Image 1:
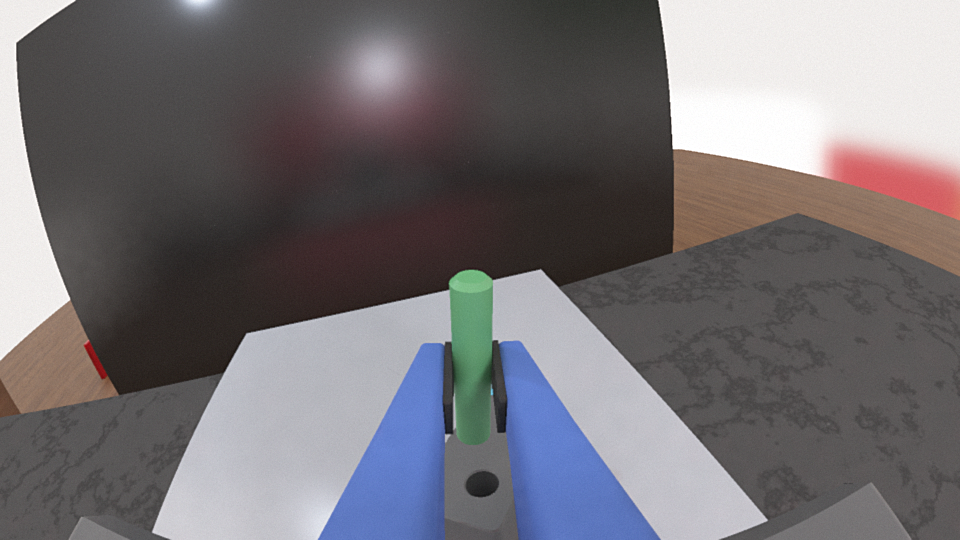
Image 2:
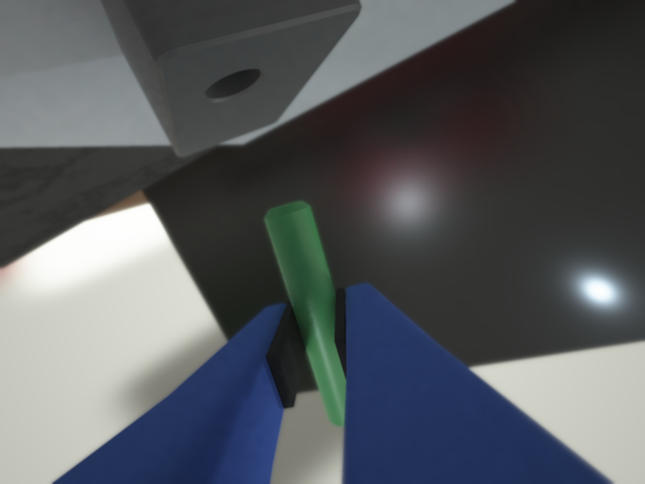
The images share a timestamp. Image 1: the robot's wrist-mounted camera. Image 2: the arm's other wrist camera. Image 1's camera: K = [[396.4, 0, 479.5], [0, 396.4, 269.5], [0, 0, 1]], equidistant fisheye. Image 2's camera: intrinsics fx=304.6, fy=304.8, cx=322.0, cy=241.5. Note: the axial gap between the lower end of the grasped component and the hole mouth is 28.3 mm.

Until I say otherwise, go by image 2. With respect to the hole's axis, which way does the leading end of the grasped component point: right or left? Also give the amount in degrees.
right, 8.3°

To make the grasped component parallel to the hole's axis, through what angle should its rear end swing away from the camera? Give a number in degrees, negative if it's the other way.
0.3

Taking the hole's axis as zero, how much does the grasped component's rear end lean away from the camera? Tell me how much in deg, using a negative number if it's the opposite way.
-0.3

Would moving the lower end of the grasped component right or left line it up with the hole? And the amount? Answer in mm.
right, 1.0 mm

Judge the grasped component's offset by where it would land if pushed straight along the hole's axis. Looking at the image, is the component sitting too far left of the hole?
Yes
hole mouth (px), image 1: (481, 483)
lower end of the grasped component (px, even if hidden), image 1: (473, 435)
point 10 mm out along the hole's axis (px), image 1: (478, 468)
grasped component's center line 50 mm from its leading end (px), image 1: (471, 312)
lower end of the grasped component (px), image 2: (285, 205)
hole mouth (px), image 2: (234, 86)
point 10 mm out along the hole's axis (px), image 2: (254, 130)
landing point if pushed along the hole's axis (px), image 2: (230, 88)
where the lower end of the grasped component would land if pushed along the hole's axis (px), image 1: (484, 482)
